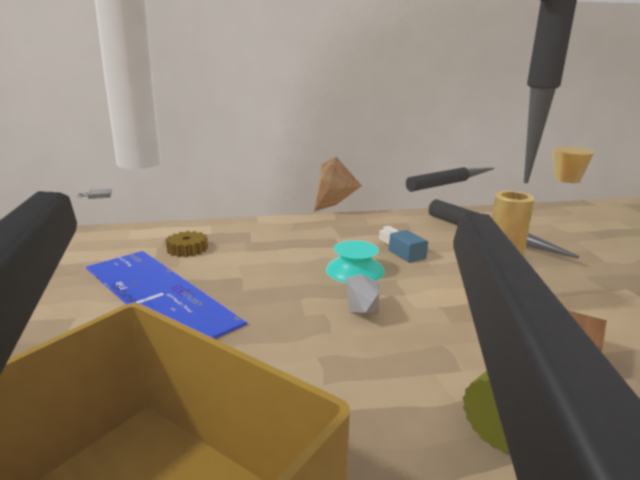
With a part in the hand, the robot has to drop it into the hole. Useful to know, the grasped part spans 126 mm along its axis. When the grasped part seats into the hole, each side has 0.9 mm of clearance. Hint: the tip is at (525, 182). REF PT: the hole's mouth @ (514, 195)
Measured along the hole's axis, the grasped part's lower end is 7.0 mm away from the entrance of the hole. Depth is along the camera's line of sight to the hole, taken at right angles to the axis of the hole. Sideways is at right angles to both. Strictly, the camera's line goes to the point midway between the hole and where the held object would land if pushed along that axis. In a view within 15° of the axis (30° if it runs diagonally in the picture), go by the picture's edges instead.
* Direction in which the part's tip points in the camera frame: [-0.02, 0.92, 0.39]
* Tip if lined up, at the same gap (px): (517, 182)
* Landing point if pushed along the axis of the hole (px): (523, 195)
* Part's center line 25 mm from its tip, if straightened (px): (534, 133)
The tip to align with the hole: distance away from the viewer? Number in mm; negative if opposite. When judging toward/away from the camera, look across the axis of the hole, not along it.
-2
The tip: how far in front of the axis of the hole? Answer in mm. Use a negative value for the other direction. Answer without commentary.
-2
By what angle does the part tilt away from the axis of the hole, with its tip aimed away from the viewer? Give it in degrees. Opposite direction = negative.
0
